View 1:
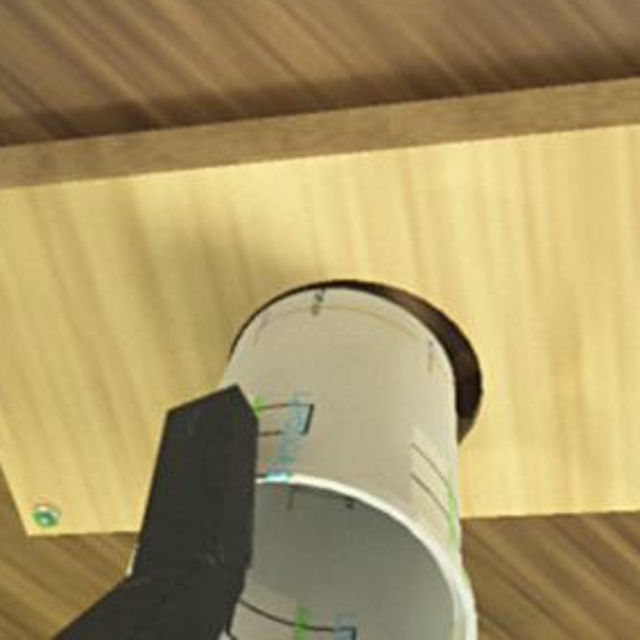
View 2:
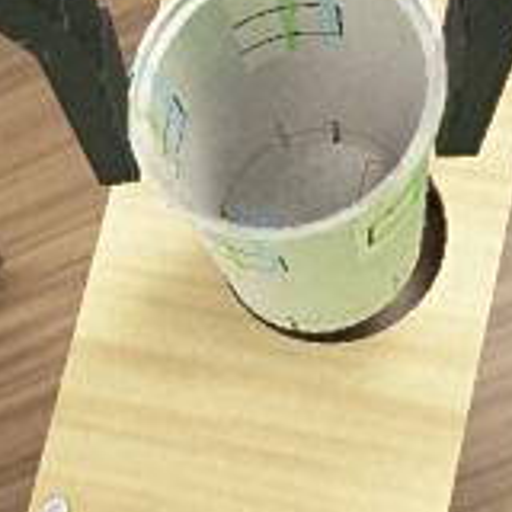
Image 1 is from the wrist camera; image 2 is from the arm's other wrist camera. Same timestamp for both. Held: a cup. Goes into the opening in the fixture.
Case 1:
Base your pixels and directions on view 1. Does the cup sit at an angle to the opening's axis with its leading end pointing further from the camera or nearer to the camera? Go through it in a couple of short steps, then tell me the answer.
If it were straight, the cup would be seen about 41° from end-on
It's seen about 36° from end-on
Its back end leans 41 - 36 = 5° nearer to the camera, so its leading end points further from the camera
So: further
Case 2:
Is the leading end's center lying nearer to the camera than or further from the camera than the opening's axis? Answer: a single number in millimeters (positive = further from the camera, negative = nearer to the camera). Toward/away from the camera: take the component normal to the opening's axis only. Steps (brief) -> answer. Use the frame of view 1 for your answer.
View 1: leading end at [341, 387], opening at [353, 385]
View 2: leading end at [320, 235], opening at [331, 233]
Let g be the gap along the axis, d the offset away from view 1's camera, and s the offset to the right in view 1
s ≈ -2.1 mm
In view 1 it looks 0.5 mm out along the axis: 0.66 g + 0.75 d + 0.01 s = 0.5
In view 2 it looks -2.0 mm across the axis (right is positive): 0.9 d + 0.43 s = -2.0
Solving: g = 2.2 mm, d = -1.2 mm
So: -1.2
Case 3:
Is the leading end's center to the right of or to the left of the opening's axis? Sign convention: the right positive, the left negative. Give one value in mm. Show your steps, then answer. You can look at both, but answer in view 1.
Leading end at [341, 387], opening at [353, 385]
Gap along the axis ≈ 2.3 mm
Pushed straight in, it lands at [342, 377]
Its miss has a component of 12.4 px to the left
Scale that way ≈ 6.05 px/mm
Offset = 12.4 / 6.05 = 2.0 mm
So: -2.0
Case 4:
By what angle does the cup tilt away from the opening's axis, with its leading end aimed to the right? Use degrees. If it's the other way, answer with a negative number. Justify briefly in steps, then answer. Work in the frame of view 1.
Leading end at [341, 387]
30 mm back along its center line: [316, 518]
If it were straight, that would be at [325, 534]
The difference has a component of 10.4 px to the left
At about 7.23 px/mm, that's 10.4 / 7.23 = 1.4 mm
Its back end leans asin(1.4 / 30) = 3° that way, so its leading end points to the right
So: +3
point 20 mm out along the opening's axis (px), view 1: [345, 476]
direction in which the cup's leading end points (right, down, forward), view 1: [0.15, -0.36, 0.92]
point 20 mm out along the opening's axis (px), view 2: [331, 180]
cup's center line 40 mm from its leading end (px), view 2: [288, 115]
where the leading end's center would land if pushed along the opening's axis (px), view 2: [320, 240]
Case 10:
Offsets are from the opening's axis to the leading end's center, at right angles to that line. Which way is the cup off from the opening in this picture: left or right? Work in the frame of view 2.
left
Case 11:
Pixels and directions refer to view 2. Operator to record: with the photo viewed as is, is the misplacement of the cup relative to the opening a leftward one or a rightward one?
Leftward
